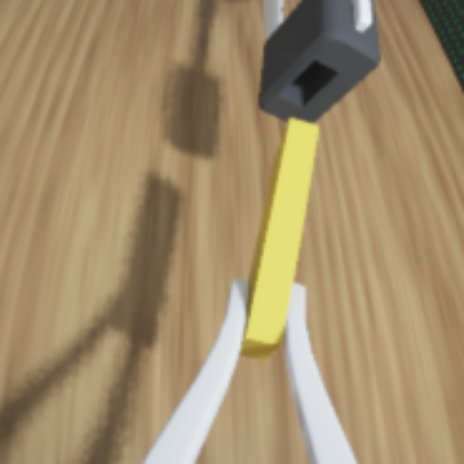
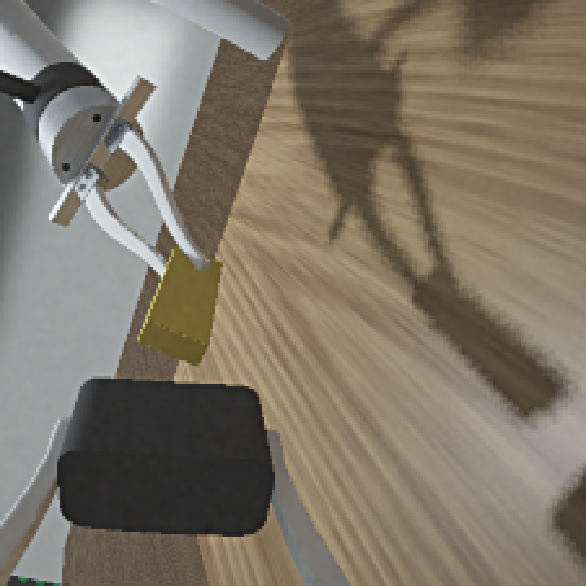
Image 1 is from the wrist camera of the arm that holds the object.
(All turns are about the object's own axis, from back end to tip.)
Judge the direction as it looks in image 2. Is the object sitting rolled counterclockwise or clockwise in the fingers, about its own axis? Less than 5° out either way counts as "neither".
Counterclockwise

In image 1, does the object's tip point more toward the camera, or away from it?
Away

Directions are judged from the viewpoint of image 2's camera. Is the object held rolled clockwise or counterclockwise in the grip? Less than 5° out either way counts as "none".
Counterclockwise

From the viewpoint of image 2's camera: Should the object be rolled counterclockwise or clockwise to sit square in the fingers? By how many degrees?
11° clockwise

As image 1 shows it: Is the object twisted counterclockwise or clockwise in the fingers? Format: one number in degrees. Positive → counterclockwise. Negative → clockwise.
-11
